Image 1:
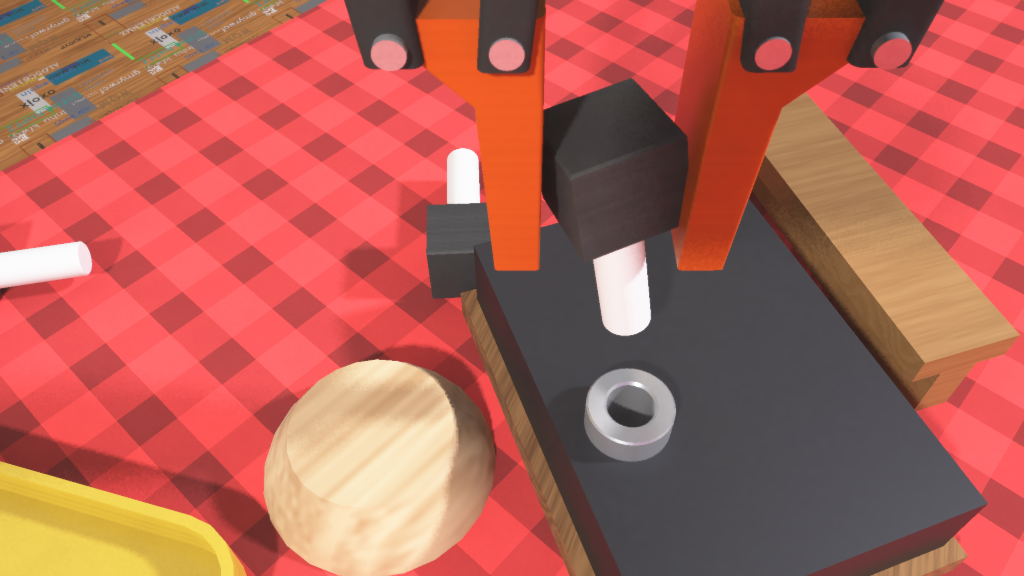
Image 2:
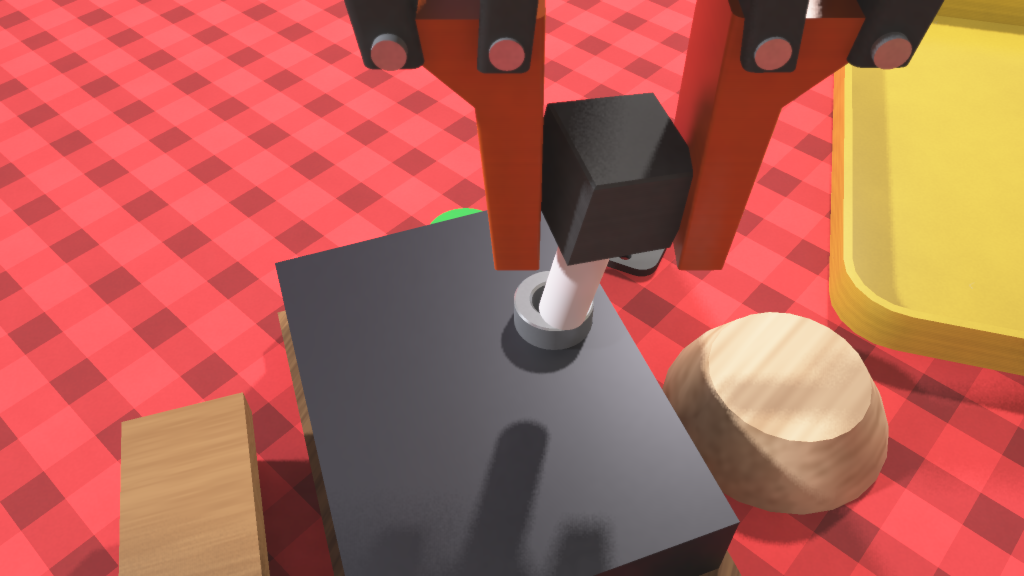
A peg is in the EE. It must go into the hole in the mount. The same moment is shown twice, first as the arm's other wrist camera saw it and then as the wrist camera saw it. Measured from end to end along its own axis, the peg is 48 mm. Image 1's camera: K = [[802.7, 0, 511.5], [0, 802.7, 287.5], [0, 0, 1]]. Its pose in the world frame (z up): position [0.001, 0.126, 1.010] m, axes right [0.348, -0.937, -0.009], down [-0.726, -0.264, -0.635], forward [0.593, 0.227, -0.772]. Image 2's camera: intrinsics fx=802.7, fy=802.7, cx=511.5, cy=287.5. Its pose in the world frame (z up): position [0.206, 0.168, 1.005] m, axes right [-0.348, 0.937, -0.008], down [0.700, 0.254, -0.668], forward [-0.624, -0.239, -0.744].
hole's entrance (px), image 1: (631, 404)
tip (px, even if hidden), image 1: (626, 318)
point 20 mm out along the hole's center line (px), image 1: (642, 348)
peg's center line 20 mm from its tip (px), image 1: (618, 248)
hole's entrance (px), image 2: (553, 298)
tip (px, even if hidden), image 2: (562, 311)
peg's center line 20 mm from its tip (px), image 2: (584, 249)
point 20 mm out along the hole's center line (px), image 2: (556, 235)
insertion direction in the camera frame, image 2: [0.01, 0.67, 0.74]
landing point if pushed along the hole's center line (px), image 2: (560, 345)
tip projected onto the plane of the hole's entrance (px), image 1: (621, 350)
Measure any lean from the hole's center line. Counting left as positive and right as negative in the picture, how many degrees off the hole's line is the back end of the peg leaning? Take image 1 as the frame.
10.6°
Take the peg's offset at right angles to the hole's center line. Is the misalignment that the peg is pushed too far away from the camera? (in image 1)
Yes
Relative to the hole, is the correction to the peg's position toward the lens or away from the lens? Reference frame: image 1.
Toward the lens
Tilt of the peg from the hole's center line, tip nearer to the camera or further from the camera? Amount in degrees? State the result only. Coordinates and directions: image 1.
nearer, 1.8°
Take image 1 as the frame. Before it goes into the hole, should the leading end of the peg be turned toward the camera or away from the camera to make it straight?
away
